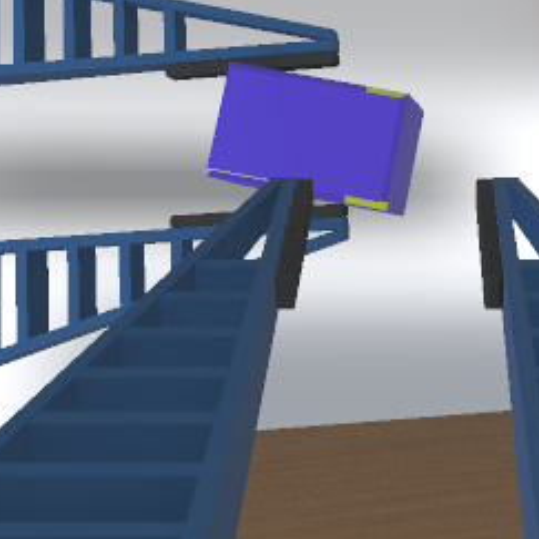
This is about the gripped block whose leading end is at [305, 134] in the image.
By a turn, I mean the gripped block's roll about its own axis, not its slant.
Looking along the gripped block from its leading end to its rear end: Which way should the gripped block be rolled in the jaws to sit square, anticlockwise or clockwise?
Anticlockwise

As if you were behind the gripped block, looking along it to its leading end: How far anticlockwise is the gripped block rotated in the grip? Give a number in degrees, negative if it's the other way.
+15

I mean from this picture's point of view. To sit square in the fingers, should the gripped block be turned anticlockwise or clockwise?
Anticlockwise

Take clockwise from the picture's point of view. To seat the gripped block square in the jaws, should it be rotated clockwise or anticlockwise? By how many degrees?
15 degrees anticlockwise
